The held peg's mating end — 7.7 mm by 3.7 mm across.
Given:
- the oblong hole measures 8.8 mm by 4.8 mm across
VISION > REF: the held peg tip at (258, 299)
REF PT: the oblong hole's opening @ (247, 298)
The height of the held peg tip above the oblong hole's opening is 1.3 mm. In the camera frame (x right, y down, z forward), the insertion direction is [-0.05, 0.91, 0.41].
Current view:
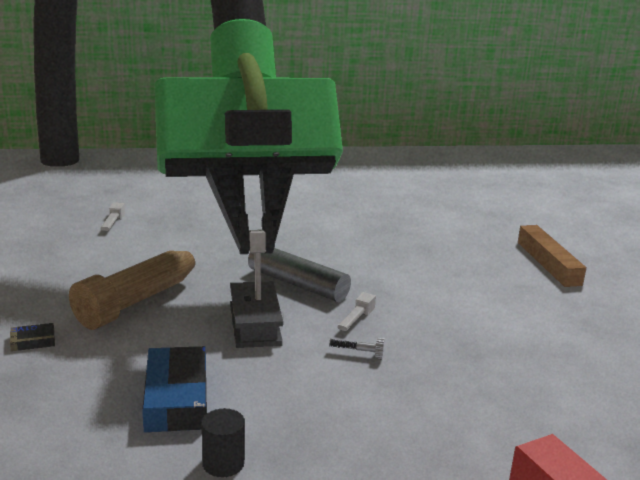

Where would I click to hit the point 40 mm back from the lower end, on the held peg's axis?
(257, 243)
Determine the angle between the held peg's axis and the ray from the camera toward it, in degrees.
78°
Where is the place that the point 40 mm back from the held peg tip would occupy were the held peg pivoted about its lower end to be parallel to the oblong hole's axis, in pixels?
(259, 248)
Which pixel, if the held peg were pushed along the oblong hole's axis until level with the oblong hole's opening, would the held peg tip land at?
(258, 300)
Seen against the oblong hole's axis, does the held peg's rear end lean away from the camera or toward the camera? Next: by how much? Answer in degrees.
Away, 17°
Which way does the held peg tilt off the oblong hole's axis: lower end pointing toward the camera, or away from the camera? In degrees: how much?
Toward, 17°
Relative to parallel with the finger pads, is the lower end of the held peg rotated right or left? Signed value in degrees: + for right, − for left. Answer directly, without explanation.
0
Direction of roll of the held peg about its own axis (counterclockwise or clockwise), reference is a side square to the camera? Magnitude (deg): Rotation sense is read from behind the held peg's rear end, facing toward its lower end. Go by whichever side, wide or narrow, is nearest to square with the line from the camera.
Hard to tell from this view: probably between 18° clockwise and 25° counterclockwise. I'd look again from closer, or from another side.
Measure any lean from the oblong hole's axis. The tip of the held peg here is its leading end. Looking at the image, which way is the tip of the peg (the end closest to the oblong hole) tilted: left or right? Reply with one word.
right
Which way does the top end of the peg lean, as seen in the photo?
Left
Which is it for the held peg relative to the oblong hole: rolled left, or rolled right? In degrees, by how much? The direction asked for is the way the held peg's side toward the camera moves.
Can't tell exactly from this view: somewhere between 5° left and 39° right. I'd look again from closer, or from another side.
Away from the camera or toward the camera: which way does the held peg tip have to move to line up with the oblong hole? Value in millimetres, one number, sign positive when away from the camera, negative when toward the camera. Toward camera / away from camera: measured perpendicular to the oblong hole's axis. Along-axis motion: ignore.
3.1
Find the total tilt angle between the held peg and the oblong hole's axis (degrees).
17°
